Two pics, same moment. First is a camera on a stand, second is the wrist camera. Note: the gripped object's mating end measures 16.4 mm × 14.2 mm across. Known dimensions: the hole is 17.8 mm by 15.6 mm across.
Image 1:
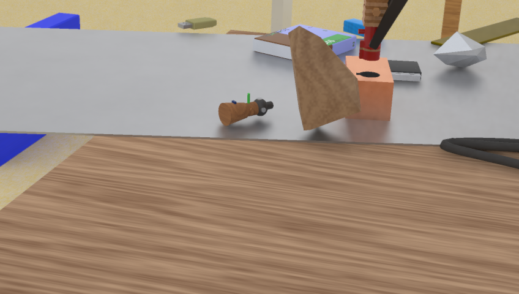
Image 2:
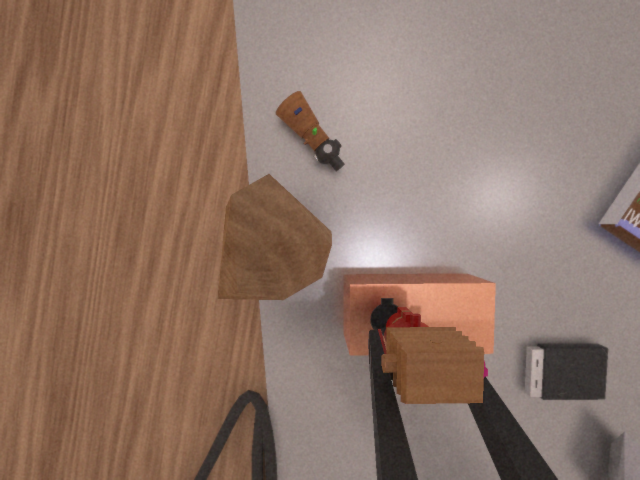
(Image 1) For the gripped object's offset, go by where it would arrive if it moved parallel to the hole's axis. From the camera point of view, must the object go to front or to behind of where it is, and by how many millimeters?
To front, 3.8 mm
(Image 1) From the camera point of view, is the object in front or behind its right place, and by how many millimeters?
Behind, 3.8 mm
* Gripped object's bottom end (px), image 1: [370, 58]
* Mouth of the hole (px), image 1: [369, 74]
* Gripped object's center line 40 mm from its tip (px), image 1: [375, 8]
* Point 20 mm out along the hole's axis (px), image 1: [371, 50]
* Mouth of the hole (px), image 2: [387, 319]
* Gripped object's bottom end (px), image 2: [401, 326]
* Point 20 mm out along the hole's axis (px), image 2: [397, 332]
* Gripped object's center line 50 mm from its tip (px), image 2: [442, 374]
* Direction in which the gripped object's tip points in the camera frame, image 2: [-0.02, -0.07, 1.00]
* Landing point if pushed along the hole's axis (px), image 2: [394, 319]
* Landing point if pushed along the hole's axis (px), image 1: [369, 73]
